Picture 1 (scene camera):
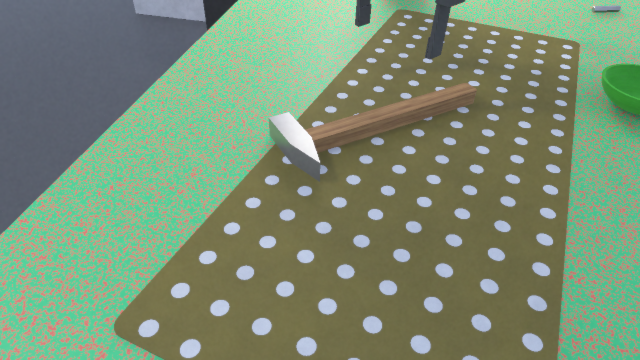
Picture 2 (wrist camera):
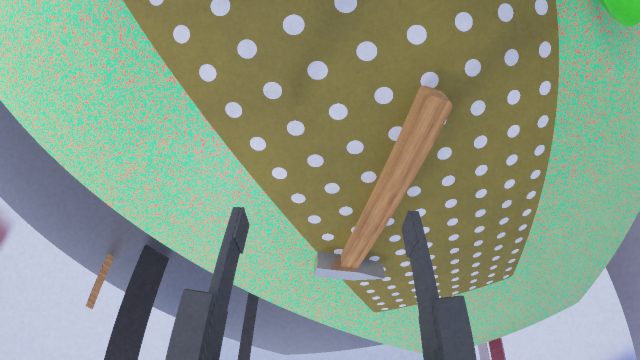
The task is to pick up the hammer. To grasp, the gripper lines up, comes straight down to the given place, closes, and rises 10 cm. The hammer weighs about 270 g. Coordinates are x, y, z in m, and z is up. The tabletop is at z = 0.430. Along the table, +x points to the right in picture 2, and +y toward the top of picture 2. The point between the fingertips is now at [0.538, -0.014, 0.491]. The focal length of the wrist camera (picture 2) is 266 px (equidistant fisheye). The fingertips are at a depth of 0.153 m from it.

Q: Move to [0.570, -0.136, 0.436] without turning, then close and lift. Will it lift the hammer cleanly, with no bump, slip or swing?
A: Yes

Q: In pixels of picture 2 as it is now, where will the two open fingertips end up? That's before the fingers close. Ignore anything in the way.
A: [310, 248] and [396, 248]

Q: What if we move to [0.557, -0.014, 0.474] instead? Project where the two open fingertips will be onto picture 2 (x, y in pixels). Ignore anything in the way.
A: [281, 195] and [426, 198]
